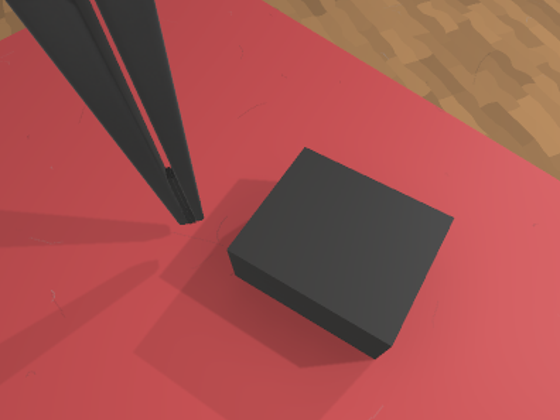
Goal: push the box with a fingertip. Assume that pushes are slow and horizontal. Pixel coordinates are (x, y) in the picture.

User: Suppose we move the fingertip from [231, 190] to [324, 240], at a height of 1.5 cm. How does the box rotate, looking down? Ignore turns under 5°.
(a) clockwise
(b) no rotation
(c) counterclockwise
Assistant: b
